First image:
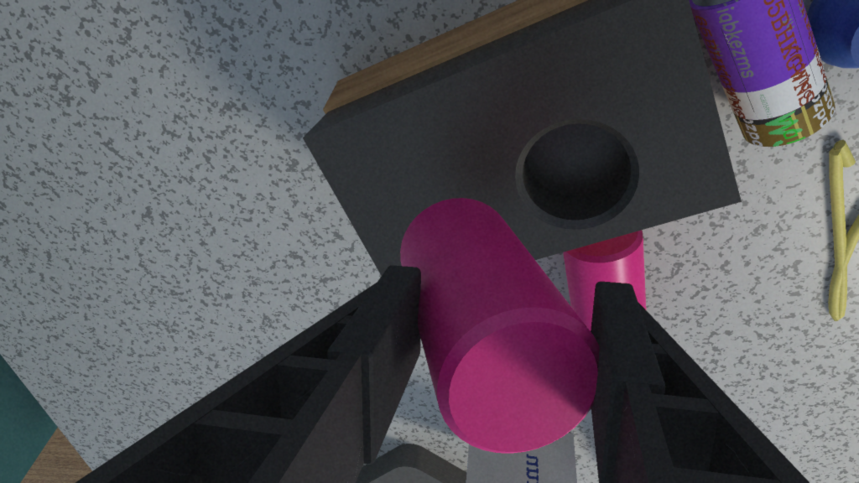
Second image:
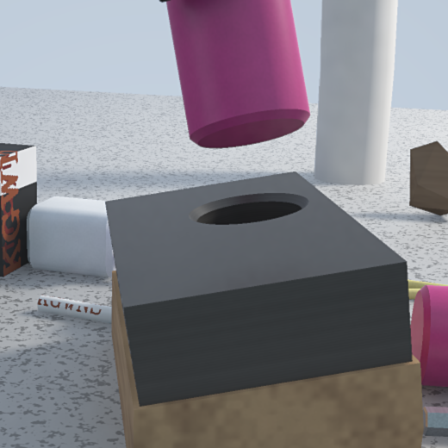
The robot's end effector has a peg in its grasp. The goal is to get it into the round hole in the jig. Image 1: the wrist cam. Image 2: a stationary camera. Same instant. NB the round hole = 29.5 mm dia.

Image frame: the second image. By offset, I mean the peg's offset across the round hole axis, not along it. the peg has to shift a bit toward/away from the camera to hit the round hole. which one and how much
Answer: away, 31.7 mm
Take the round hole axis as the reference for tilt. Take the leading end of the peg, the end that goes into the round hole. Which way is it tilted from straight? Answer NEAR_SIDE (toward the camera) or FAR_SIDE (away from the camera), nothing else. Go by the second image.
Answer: NEAR_SIDE
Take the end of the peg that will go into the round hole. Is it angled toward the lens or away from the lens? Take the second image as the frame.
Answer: Toward the lens
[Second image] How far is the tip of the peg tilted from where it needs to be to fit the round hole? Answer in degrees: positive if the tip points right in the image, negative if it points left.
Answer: +4°
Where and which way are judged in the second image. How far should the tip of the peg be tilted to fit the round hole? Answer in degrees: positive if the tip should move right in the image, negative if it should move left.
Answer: -4°
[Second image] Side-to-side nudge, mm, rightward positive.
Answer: -2.7 mm
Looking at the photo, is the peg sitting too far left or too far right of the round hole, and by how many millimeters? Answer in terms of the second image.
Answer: Too far right, 2.7 mm
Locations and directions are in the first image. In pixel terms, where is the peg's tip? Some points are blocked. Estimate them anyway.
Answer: (455, 249)
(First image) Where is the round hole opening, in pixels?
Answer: (575, 177)
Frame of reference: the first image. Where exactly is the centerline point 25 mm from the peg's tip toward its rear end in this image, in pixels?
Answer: (476, 292)
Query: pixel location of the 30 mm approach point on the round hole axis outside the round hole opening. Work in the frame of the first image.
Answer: (578, 230)
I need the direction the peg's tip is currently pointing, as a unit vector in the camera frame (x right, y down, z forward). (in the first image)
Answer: [-0.15, -0.36, 0.92]
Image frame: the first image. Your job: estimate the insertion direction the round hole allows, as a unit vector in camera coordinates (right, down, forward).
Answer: [0.18, -0.50, 0.84]
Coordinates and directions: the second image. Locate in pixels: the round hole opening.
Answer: (248, 208)
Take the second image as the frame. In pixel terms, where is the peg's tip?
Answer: (250, 134)
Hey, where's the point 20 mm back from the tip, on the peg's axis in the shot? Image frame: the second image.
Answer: (236, 52)
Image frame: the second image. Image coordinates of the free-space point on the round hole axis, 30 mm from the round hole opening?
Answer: (236, 99)
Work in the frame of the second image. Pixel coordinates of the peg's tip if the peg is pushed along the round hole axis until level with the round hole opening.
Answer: (261, 236)
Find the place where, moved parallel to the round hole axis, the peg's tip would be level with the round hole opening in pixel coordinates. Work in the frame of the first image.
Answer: (468, 204)
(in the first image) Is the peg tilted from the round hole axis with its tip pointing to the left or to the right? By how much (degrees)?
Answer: 19 degrees left
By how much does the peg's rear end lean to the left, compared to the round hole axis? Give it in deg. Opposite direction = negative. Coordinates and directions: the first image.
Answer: -19
